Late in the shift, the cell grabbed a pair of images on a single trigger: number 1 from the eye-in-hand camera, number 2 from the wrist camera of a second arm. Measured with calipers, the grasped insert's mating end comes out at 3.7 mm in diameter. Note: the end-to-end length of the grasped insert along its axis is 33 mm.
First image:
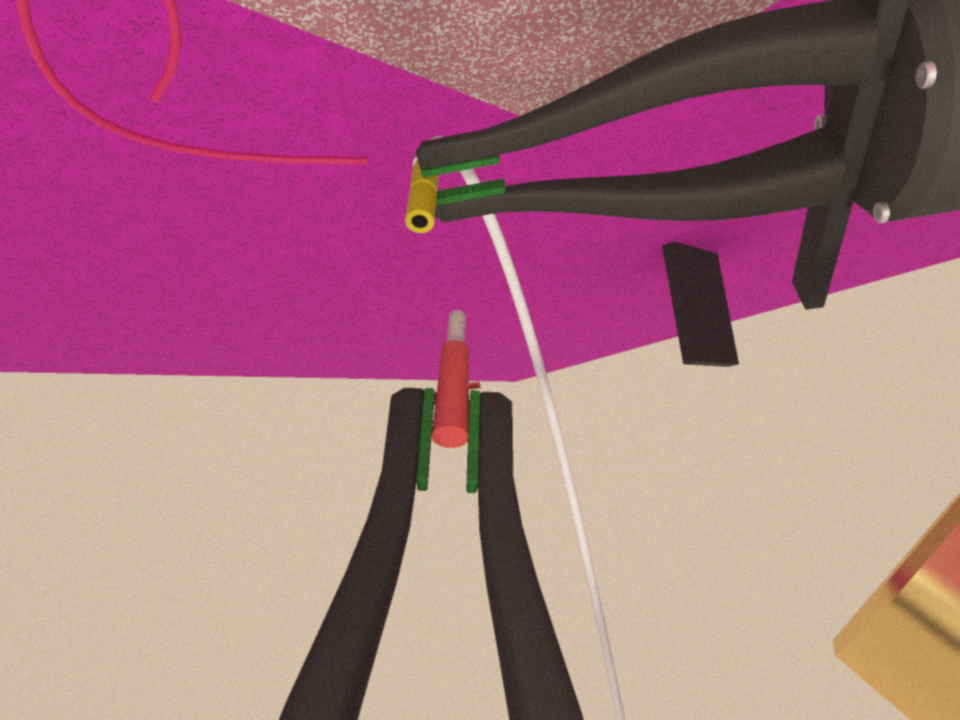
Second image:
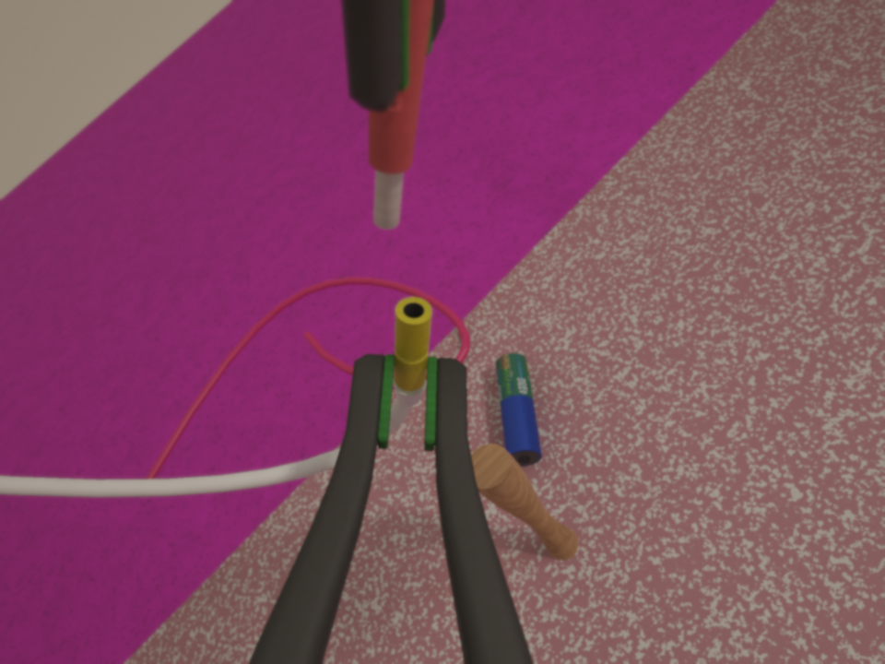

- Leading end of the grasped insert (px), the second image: (386, 221)
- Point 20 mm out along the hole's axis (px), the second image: (418, 231)
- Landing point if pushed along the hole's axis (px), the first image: (462, 230)

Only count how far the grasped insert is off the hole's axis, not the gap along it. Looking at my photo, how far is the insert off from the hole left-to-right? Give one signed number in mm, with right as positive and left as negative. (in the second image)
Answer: -5.0 mm

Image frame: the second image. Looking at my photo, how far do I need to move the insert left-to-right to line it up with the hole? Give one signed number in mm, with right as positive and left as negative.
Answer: +5.0 mm

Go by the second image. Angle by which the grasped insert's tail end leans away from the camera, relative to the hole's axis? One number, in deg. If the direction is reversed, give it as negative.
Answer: -1

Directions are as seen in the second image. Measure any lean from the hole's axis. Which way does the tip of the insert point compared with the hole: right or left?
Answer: Left
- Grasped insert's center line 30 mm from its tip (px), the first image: (450, 424)
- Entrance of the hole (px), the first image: (419, 221)
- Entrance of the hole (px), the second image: (413, 310)
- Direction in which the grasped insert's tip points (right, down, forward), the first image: [0.02, -0.73, 0.68]
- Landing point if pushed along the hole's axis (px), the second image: (386, 348)

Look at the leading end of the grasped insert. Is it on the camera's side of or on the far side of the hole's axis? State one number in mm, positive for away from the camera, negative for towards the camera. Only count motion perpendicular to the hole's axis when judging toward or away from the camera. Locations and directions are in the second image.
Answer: -9.6
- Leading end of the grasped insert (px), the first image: (457, 316)
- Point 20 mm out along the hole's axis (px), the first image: (412, 276)
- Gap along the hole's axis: 29.8 mm

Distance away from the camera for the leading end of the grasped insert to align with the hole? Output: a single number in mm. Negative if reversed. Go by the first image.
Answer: -1.4

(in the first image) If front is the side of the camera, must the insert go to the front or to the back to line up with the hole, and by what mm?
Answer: To the front, 1.4 mm.

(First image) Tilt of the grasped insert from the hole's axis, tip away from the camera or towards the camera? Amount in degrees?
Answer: Away, 3 degrees
